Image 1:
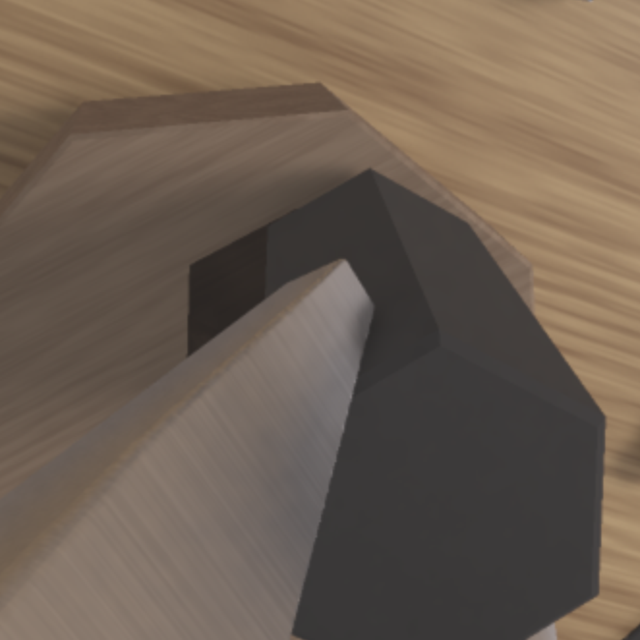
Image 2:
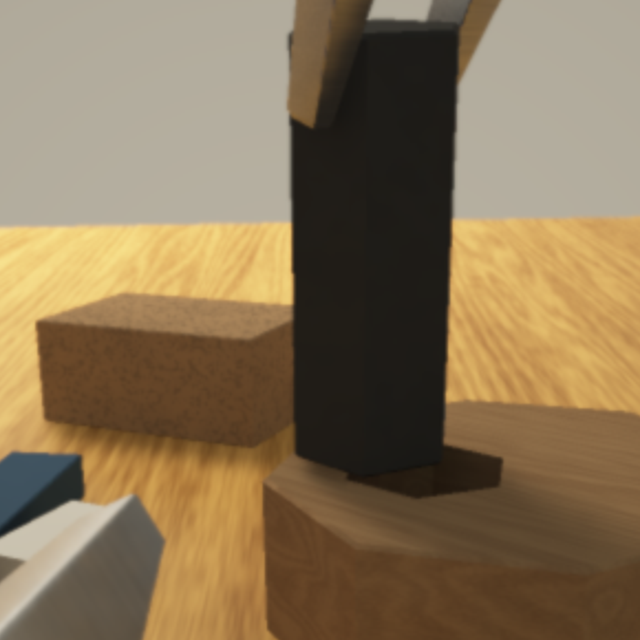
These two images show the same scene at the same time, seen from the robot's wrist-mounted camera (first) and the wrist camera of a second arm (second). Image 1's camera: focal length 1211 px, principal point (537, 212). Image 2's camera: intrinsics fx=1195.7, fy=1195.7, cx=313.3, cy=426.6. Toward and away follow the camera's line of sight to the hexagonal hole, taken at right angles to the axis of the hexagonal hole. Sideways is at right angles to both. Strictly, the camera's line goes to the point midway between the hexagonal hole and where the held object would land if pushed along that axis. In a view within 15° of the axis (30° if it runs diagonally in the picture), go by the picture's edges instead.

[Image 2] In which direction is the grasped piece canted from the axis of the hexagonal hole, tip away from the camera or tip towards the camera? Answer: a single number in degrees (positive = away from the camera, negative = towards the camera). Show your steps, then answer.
If it were straight, the grasped piece would be seen about 72° from end-on
It's seen about 66° from end-on
Its rear end leans 72 - 66 = 6° towards the camera, so its tip points away from the camera
So: 6

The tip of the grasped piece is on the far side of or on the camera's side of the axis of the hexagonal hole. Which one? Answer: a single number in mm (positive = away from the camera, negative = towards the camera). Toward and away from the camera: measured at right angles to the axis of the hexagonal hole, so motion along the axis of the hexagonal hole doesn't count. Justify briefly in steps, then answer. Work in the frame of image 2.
Image 2: tip at (371, 445), hexagonal hole at (425, 468)
Image 1: tip at (369, 278), hexagonal hole at (291, 320)
Let g be the gap along the axis, d the offset away from image 2's camera, and s the offset to the right in image 2
s ≈ -13.4 mm
In image 2 it looks 5.6 mm out along the axis: 0.94 g + 0.33 d + 0.01 s = 5.6
In image 1 it looks 15.6 mm across the axis (right is positive): 0.73 d - 0.68 s = 15.6
Solving: g = 3.0 mm, d = 8.9 mm
So: 8.9

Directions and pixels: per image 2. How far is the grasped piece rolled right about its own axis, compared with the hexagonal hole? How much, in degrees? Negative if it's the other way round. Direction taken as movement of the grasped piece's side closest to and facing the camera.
3

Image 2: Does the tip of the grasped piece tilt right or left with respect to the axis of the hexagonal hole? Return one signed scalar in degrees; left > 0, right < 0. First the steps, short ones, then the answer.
Tip at (371, 445)
50 mm back along its center line: (373, 249)
If it were straight, that would be at (370, 245)
The difference has a component of 3.5 px right
At about 4.24 px/mm, that's 3.5 / 4.24 = 0.8 mm
Its rear end leans asin(0.8 / 50) = 1° that way, so its tip points left
So: 1
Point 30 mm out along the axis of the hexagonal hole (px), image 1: (311, 378)
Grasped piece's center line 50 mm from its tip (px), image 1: (394, 367)
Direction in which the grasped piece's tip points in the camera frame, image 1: [-0.20, -0.20, 0.96]
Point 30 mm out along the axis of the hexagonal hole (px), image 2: (427, 348)
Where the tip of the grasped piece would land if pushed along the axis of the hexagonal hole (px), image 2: (371, 456)
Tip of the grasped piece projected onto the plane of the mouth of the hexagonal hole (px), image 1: (366, 273)
